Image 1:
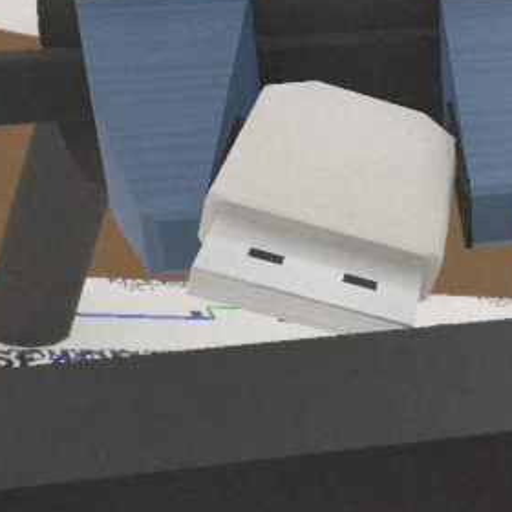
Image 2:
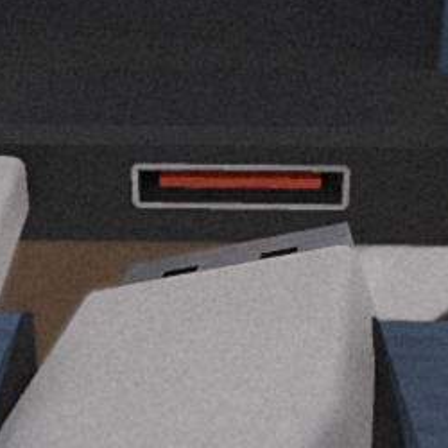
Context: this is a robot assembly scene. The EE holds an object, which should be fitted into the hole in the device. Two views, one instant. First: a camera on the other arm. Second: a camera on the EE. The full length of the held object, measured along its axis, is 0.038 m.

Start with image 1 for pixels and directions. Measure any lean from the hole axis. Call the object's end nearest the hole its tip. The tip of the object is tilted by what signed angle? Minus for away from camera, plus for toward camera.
-14°
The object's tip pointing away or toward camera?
away
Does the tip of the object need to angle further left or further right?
Further right
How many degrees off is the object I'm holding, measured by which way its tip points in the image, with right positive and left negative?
-9°
